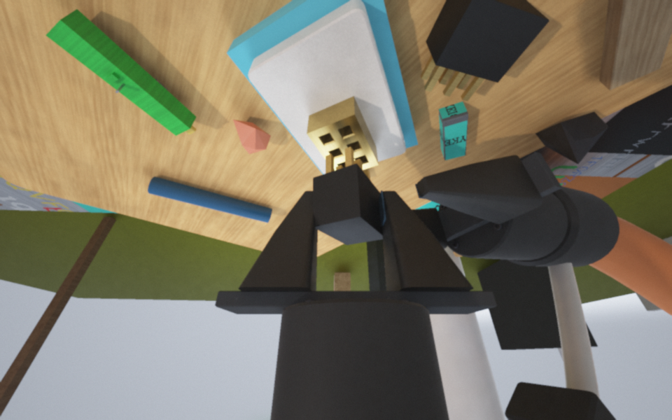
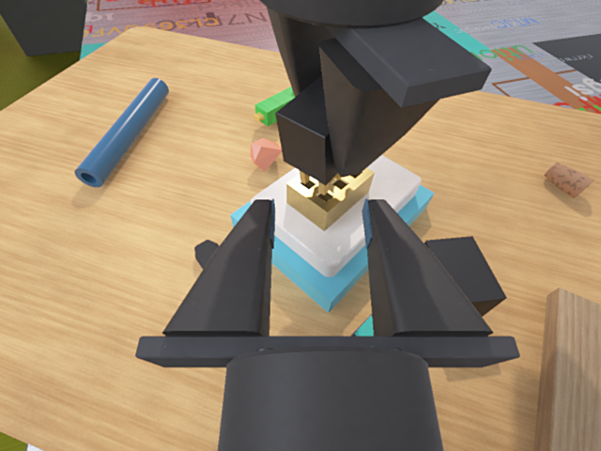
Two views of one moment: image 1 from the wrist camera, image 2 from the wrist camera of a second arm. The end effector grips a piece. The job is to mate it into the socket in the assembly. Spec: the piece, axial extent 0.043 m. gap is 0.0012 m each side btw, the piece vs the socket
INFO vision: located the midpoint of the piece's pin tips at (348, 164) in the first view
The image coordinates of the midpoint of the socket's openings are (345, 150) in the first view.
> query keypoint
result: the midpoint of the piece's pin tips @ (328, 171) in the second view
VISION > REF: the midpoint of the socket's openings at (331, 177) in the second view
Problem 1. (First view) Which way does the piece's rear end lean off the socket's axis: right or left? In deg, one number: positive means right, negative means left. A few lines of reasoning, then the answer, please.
Leading end at (348, 164)
30 mm back along its center line: (351, 210)
If it were straight, that would be at (349, 207)
The difference has a component of 1.4 px right
At about 1.89 px/mm, that's 1.4 / 1.89 = 0.7 mm
Its rear end leans asin(0.7 / 30) = 1° that way, so its leading end points left
So: 1
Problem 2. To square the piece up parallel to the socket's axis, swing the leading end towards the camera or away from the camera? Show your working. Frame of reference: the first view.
If it were straight, the piece would be seen about 47° from end-on
It's seen about 55° from end-on
Its rear end leans 55 - 47 = 8° away from the camera, so its leading end points towards the camera
So: away
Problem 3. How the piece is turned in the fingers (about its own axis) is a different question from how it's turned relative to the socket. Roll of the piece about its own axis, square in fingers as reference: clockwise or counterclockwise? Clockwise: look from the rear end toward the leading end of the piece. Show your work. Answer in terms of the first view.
Across its leading end, its midline runs from (337, 168) to (361, 160)
Square in the fingers, that would run from (335, 164) to (362, 164)
So it's rolled about 29° counterclockwise
So: counterclockwise
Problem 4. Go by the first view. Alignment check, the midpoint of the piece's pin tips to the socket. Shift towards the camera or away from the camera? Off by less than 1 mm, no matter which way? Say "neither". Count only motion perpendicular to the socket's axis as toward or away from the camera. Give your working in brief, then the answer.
The first view: leading end at (348, 164), socket at (345, 150)
The second view: leading end at (328, 171), socket at (331, 177)
Let g be the gap along the axis, d the offset away from the first view's camera, and s the offset to the right in the first view
s ≈ 2.0 mm
In the first view it looks 8.0 mm out along the axis: 0.69 g + 0.73 d - 0.01 s = 8.0
In the second view it looks 3.0 mm out along the axis: 0.72 g - 0.39 d - 0.57 s = 3.0
Solving: g = 7.7 mm, d = 3.7 mm
So: towards
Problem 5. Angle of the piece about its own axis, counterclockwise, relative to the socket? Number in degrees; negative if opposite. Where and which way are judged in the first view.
3
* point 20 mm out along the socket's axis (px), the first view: (345, 176)
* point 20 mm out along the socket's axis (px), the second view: (336, 148)
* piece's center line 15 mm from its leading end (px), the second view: (328, 149)
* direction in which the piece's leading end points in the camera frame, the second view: [0.08, 0.54, 0.84]
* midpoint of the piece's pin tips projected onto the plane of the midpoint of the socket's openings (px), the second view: (327, 181)
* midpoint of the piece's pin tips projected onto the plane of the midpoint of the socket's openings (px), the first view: (348, 154)
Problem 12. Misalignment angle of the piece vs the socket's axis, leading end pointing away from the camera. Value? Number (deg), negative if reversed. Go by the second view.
6
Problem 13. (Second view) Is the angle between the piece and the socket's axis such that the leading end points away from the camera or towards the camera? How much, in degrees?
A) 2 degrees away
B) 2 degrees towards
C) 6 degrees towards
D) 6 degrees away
D
